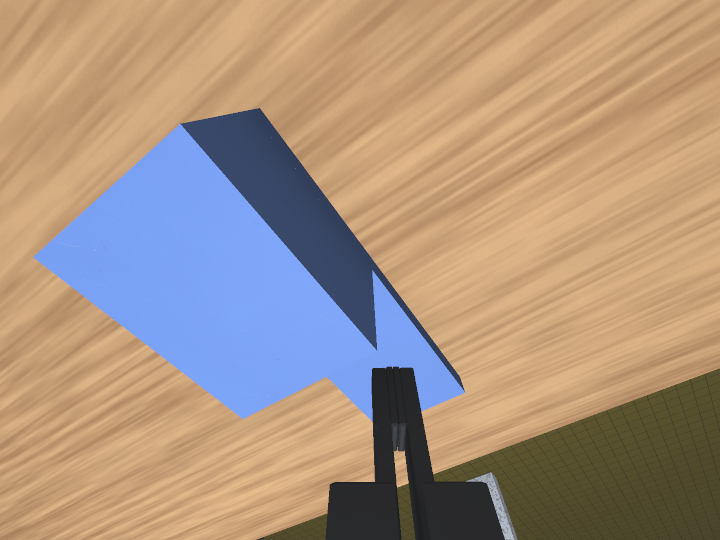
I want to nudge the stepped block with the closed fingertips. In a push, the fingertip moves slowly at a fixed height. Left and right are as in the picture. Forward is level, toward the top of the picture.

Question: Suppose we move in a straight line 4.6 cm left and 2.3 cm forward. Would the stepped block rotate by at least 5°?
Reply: No

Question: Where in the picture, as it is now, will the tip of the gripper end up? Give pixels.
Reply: (254, 327)
